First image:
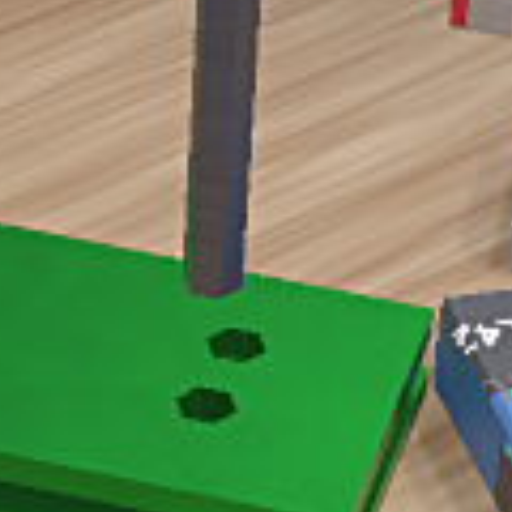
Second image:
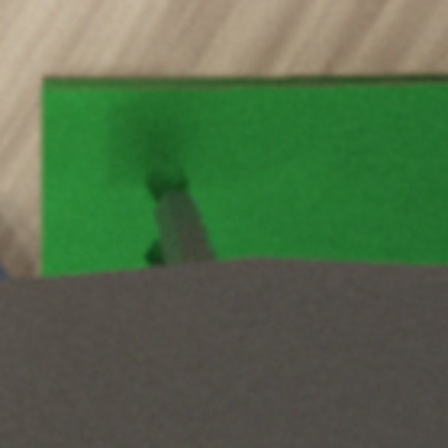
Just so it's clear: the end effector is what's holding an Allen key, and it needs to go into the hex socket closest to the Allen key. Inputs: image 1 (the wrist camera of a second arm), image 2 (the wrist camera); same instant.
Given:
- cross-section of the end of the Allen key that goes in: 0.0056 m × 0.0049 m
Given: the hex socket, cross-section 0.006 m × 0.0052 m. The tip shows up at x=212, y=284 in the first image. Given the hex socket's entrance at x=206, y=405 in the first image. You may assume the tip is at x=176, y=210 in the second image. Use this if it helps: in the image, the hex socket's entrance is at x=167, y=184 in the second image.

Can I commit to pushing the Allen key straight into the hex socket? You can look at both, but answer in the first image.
Yes. It's lined up and straight, so guide it straight in.
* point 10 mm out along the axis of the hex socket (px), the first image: x=211, y=315
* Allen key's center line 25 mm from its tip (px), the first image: x=226, y=44
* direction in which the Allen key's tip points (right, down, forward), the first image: [-0.08, 0.88, 0.48]
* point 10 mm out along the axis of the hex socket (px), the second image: x=173, y=203
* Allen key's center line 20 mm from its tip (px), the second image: x=190, y=258
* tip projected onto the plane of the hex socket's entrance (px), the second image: x=168, y=183
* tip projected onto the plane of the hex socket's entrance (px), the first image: x=205, y=404
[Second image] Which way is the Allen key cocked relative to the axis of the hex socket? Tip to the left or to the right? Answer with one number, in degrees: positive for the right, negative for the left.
0.1
